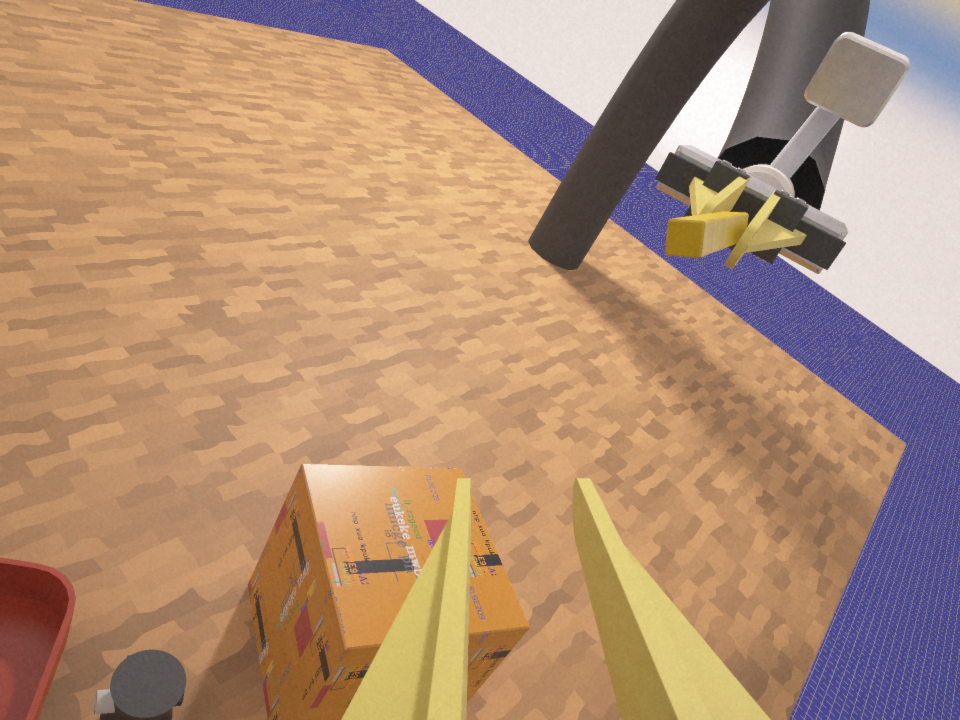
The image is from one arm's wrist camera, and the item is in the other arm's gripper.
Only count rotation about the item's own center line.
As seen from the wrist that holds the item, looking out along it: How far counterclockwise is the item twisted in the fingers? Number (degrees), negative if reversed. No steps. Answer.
-25
